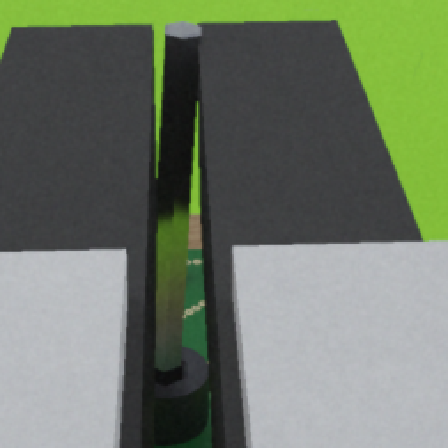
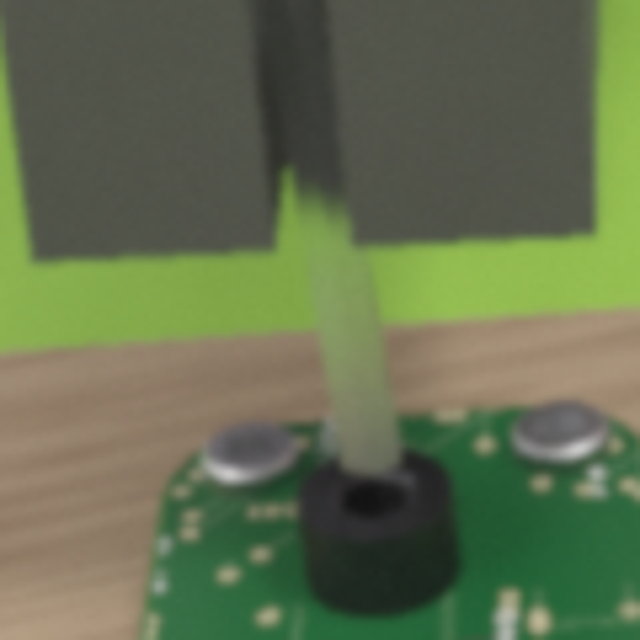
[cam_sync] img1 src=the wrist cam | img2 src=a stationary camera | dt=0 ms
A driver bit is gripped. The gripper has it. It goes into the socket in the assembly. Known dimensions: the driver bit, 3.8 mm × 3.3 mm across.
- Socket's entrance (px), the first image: (164, 370)
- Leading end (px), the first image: (164, 360)
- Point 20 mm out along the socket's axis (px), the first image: (165, 190)
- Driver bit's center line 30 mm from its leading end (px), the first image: (179, 88)
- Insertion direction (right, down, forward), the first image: [-0.01, 0.96, 0.28]
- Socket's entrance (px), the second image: (374, 492)
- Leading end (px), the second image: (372, 459)
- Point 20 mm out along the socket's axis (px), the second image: (335, 192)
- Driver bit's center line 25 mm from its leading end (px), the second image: (304, 70)
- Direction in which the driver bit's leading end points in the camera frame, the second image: [0.12, 0.90, 0.42]
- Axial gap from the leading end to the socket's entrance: 1.7 mm
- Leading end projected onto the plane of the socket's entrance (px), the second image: (376, 483)
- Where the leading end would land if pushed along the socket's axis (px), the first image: (164, 375)

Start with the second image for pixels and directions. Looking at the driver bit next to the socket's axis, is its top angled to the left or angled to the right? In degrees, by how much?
Left, 2°

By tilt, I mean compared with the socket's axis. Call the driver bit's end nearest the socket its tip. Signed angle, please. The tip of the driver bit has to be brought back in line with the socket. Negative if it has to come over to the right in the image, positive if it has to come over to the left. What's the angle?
2°

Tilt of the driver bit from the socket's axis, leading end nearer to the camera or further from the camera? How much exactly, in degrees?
Nearer, 3°

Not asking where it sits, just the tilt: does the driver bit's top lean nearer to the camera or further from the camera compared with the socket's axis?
Further

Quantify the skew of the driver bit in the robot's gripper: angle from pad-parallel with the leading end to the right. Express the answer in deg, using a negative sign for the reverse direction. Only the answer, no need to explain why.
4

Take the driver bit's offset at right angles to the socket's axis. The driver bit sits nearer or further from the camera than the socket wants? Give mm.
Further, 0.8 mm.

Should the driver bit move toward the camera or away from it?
toward

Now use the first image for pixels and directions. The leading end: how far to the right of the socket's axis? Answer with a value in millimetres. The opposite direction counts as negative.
-0.1
